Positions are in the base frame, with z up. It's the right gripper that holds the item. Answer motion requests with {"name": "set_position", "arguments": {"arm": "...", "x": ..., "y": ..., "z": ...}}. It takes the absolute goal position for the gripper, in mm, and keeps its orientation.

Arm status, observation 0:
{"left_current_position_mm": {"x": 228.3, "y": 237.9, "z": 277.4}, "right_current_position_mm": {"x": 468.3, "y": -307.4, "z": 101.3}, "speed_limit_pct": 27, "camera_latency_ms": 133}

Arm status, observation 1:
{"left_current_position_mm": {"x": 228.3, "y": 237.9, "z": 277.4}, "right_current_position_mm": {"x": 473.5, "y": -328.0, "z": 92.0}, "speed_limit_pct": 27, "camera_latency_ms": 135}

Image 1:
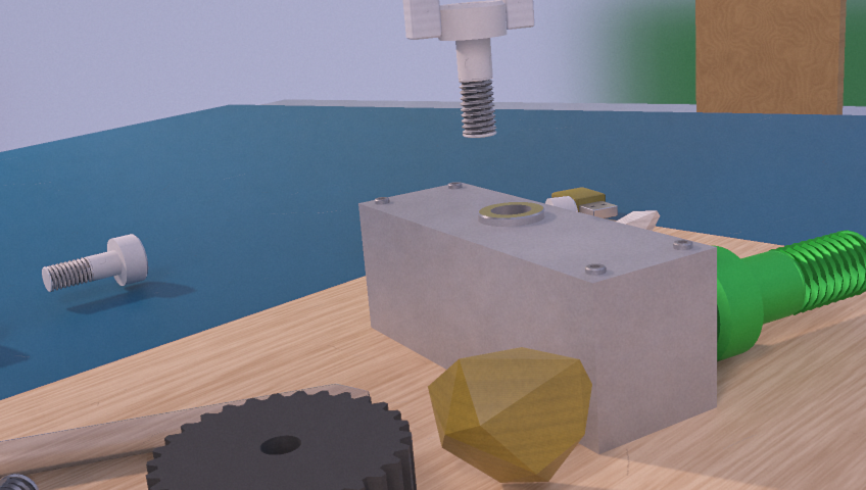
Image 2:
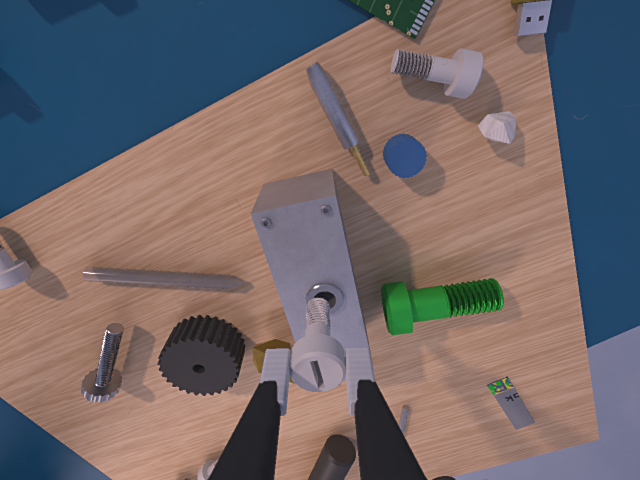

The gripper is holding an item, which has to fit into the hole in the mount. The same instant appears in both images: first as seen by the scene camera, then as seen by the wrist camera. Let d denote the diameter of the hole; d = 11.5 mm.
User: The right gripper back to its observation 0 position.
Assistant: {"name": "set_position", "arguments": {"arm": "right", "x": 468.3, "y": -307.4, "z": 101.3}}
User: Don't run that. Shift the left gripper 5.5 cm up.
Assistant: {"name": "set_position", "arguments": {"arm": "left", "x": 228.3, "y": 237.9, "z": 332.4}}
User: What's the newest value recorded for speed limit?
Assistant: 27%
